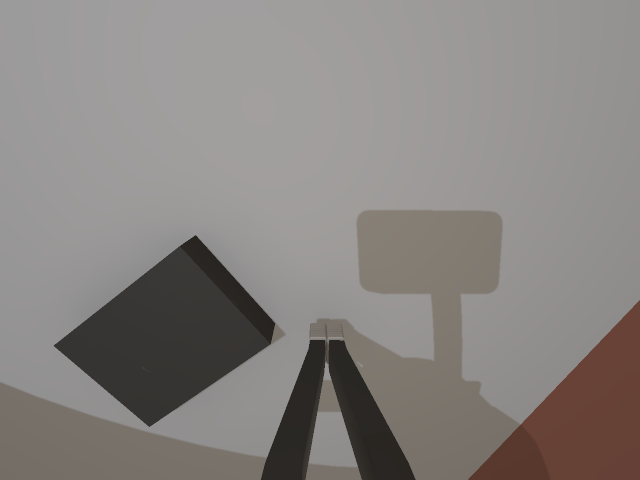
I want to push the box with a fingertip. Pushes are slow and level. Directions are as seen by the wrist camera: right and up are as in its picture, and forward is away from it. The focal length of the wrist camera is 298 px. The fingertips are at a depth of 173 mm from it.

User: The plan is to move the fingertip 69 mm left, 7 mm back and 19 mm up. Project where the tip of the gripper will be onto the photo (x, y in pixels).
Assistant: [201, 305]

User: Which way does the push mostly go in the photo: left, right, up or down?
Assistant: left

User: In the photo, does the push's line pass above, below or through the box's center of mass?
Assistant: Above it

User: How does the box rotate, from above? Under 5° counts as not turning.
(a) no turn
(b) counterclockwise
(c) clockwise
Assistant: b

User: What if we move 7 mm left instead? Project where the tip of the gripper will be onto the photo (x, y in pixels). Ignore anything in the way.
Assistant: [313, 335]

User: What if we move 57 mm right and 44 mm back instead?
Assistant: [459, 368]

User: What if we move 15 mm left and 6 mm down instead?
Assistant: [299, 345]
